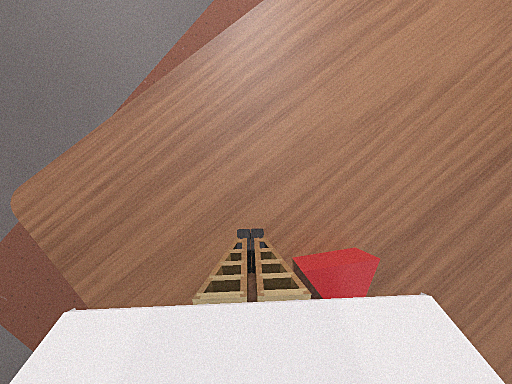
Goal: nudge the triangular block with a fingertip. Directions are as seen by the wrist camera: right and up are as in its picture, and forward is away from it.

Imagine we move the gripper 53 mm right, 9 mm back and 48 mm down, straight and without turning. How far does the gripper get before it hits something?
About 27 mm
